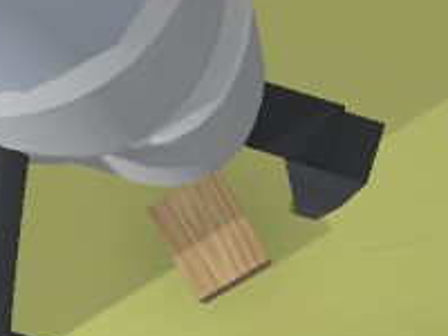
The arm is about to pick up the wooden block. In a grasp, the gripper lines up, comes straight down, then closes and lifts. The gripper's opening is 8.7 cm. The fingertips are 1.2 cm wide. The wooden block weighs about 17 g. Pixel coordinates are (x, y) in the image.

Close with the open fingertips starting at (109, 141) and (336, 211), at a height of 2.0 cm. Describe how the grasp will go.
A finger catches its edge, and pushes it aside.
